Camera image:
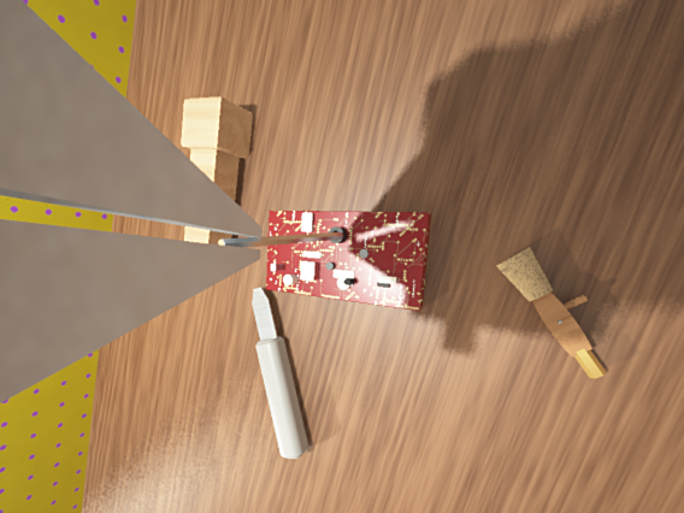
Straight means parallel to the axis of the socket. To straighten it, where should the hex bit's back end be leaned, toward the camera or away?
It should be leaned toward the camera.

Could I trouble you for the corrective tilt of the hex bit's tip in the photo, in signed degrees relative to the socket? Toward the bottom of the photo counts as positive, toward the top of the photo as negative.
+5°

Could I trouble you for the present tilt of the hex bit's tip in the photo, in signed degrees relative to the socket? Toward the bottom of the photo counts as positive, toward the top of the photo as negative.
-5°

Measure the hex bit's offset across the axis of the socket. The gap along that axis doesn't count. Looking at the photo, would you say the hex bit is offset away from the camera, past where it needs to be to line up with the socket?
No

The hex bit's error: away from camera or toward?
Toward the camera.

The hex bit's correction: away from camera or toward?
Away from the camera.
